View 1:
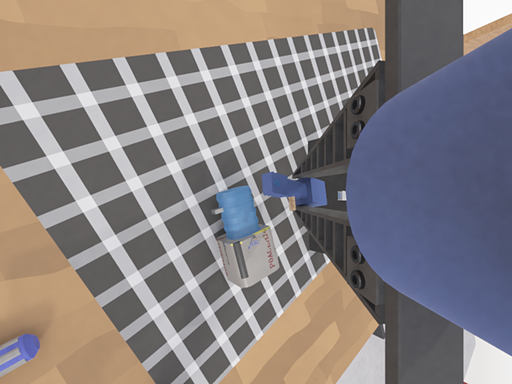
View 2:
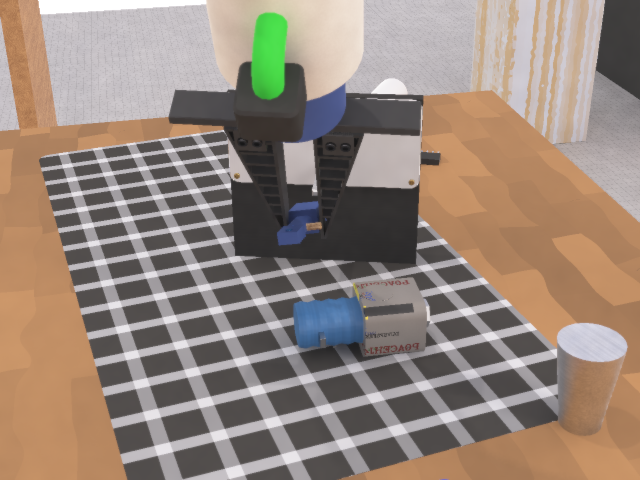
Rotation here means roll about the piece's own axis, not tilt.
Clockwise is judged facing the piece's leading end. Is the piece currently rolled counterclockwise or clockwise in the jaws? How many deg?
11° clockwise
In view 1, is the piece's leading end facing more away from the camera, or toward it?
Away
